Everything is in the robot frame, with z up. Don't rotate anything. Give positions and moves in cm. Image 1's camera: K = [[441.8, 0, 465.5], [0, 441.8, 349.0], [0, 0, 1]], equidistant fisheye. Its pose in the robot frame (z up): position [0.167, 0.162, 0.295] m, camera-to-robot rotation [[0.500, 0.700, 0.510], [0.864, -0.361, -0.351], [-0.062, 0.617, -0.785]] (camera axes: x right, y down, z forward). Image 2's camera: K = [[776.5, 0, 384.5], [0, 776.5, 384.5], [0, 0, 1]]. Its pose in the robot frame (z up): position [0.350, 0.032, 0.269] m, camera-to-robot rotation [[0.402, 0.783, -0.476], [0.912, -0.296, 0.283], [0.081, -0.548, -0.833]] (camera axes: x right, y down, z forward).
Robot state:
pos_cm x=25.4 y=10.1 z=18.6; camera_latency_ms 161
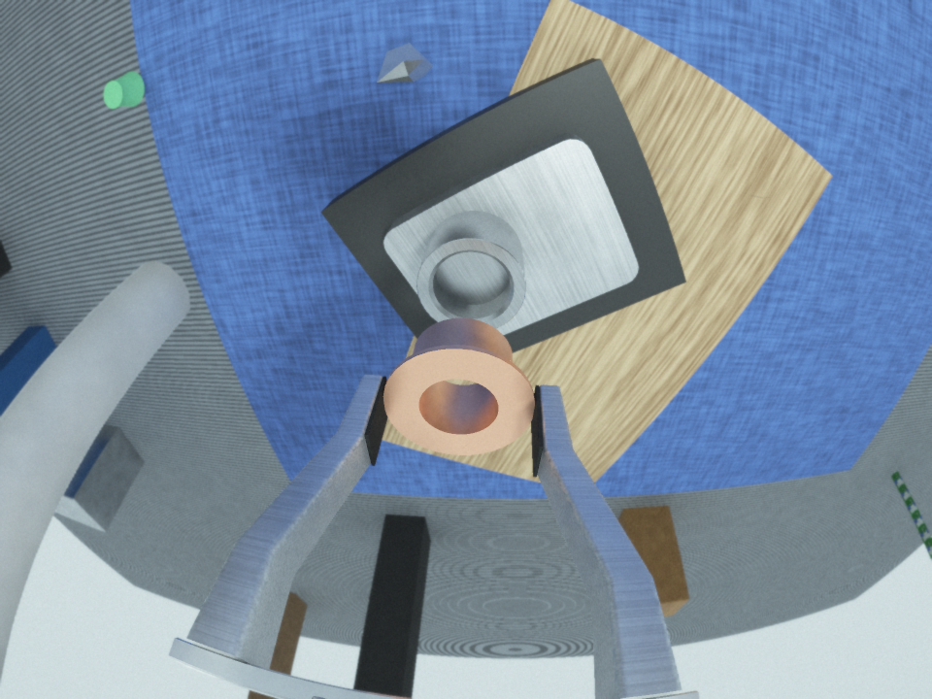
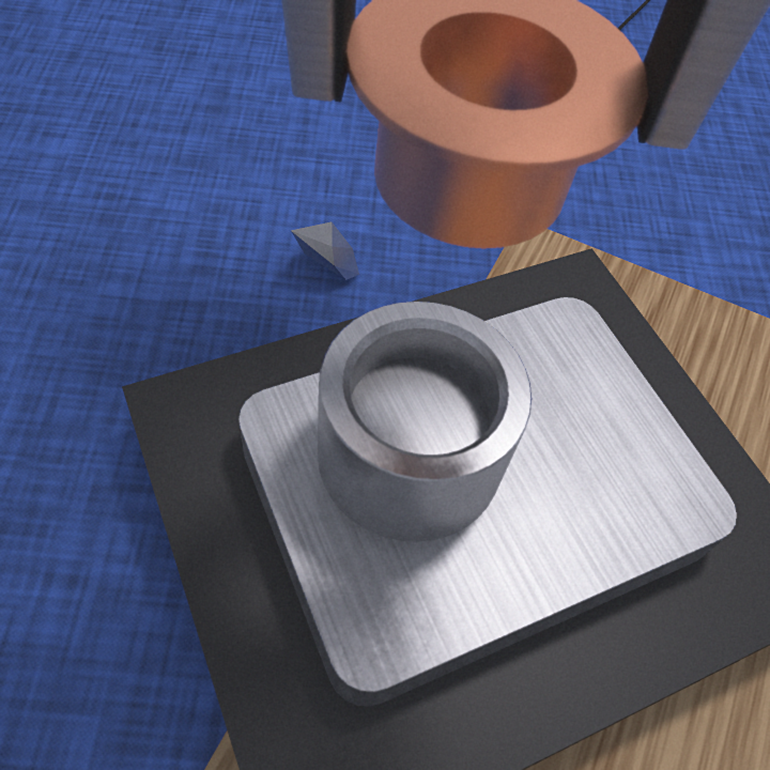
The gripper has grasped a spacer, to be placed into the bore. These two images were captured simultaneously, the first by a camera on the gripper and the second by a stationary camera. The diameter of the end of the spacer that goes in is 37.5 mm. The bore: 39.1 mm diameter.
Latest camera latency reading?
161 ms
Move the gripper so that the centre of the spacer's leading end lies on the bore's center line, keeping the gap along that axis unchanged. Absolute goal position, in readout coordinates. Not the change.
x=26.0 y=9.8 z=18.6
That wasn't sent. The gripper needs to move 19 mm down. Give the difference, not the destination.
x=0.0 y=0.0 z=-1.9
